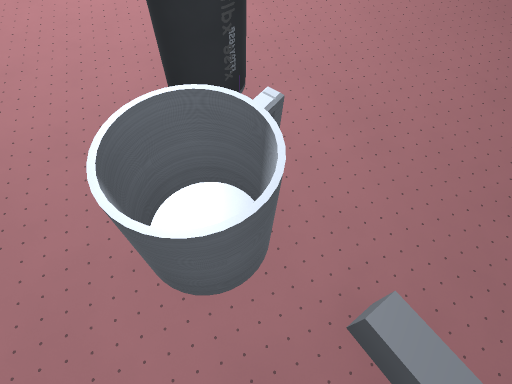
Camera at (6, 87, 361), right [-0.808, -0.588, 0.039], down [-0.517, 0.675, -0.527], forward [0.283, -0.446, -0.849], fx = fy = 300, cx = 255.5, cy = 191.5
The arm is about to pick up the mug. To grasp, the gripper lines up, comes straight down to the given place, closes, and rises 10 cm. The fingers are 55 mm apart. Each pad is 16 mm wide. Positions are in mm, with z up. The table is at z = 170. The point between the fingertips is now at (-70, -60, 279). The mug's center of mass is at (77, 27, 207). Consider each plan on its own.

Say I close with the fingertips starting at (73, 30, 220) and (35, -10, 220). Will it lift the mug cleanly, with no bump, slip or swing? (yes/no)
yes

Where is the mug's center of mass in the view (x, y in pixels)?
(209, 198)

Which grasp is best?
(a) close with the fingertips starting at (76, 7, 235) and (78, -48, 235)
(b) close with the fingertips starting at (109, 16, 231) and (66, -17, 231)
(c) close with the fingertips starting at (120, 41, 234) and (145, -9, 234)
(a)

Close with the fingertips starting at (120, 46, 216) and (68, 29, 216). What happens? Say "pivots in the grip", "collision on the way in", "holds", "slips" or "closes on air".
holds

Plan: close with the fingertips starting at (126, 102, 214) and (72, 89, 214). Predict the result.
The fingers miss it, and close on air.

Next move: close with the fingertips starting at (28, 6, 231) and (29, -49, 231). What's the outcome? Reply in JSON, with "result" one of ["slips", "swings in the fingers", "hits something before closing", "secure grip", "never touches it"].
{"result": "never touches it"}
